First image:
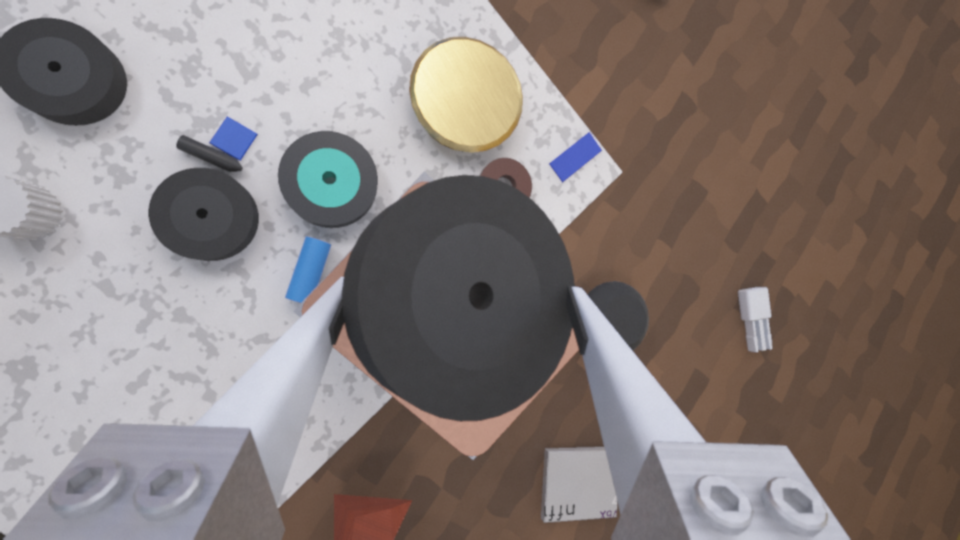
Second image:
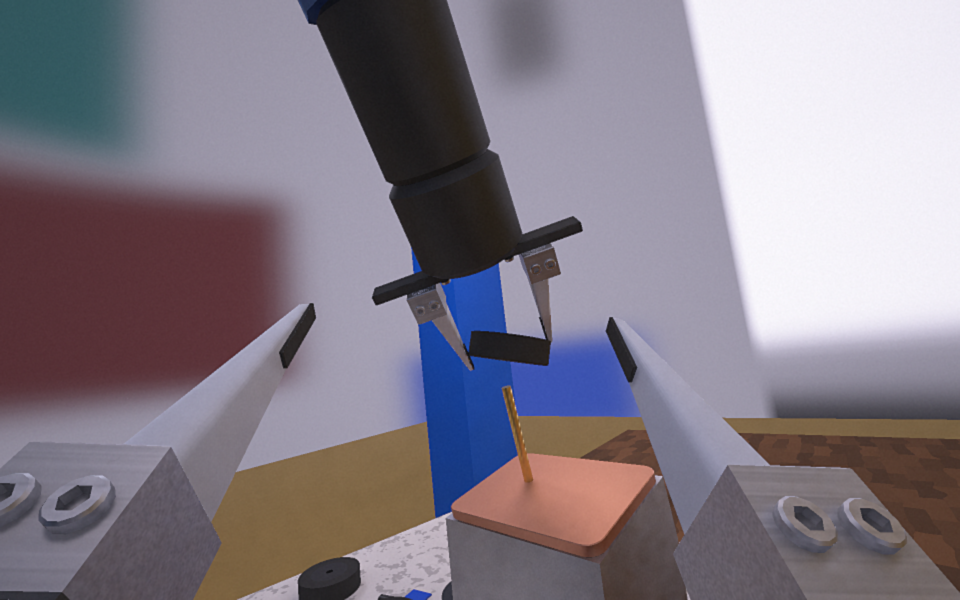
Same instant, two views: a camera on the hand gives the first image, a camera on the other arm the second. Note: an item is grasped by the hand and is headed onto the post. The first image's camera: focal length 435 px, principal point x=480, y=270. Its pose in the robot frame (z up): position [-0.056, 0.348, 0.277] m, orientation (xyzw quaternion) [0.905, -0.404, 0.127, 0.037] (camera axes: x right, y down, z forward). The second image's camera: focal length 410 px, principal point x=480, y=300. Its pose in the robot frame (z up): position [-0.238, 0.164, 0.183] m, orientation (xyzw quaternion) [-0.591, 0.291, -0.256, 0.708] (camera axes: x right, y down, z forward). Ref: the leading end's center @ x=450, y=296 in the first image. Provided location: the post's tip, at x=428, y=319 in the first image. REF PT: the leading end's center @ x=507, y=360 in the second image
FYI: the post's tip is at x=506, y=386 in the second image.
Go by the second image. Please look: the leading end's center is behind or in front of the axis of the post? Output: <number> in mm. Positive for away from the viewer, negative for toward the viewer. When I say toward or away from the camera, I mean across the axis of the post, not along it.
8
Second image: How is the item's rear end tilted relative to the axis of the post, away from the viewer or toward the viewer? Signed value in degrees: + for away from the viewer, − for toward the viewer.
10
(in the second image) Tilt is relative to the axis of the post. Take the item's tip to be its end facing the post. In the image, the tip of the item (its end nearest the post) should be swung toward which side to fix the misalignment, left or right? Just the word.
right
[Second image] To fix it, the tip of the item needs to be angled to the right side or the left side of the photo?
It needs to be angled to the right side.
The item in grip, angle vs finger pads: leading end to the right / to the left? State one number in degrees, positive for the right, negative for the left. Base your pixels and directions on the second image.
-26
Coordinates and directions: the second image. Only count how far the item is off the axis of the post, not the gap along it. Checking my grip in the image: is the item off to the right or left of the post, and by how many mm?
Right, 5 mm
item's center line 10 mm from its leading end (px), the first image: x=469, y=296
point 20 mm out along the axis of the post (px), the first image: x=430, y=338
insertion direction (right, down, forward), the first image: [-0.14, -0.10, 0.99]
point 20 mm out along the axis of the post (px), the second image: x=498, y=354
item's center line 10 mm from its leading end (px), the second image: x=509, y=344
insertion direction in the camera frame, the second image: [0.24, 0.97, 0.00]
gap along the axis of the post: 13 mm
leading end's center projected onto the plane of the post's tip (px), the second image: x=513, y=382
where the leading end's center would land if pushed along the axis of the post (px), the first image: x=446, y=288
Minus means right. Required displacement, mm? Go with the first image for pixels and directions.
5 mm
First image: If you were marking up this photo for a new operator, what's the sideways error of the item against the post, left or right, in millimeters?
Right, 5 mm
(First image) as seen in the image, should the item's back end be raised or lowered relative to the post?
it should be lowered.
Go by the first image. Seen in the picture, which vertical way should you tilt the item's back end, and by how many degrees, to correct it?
Down, 9°
